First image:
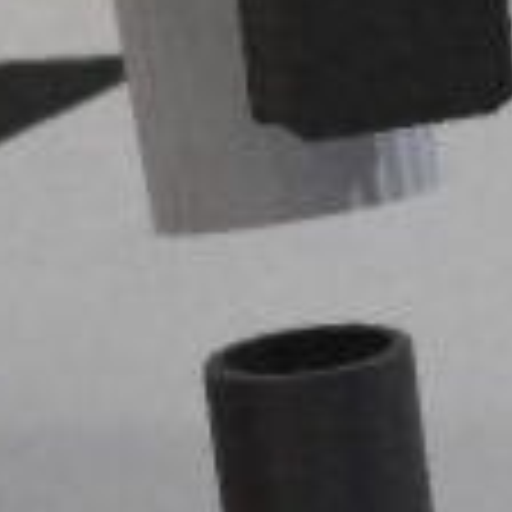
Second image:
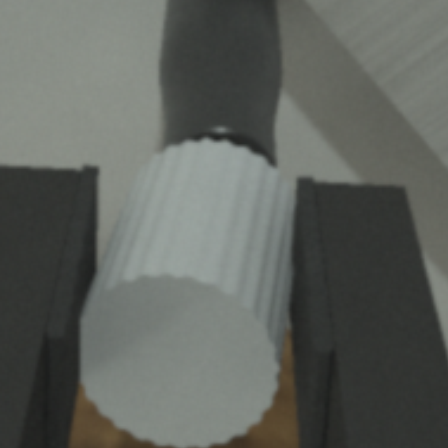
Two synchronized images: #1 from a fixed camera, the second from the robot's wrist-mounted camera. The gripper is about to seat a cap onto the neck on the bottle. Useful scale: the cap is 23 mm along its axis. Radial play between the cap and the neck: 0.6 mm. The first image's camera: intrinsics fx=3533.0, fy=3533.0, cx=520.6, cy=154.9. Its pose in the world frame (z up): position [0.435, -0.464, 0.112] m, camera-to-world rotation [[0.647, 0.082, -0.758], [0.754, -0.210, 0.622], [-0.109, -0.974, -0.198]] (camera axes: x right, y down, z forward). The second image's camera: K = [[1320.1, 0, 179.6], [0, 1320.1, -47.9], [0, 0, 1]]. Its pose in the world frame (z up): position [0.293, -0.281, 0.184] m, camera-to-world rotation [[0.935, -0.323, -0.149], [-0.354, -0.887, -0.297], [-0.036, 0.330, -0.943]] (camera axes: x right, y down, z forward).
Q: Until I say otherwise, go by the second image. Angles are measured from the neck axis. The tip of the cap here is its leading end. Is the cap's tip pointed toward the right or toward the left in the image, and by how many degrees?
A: Toward the right, 7°

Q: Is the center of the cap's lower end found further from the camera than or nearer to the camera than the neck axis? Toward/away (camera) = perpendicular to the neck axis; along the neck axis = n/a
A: Nearer

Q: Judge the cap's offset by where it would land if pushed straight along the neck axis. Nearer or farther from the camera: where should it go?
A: farther

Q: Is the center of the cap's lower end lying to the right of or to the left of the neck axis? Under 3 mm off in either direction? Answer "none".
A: none

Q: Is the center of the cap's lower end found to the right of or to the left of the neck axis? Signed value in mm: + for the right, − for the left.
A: -0.6

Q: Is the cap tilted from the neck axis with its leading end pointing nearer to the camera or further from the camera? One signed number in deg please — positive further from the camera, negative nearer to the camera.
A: -1
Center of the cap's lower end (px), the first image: [300, 207]
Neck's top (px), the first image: [307, 350]
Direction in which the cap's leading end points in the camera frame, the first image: [0.17, 0.98, 0.09]
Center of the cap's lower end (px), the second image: [212, 217]
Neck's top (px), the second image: [218, 182]
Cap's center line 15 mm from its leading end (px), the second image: [189, 306]
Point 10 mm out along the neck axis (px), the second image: [217, 232]
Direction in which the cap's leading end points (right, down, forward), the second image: [0.16, -0.34, 0.93]
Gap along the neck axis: 8.6 mm
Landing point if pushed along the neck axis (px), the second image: [213, 175]
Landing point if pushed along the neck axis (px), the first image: [318, 345]
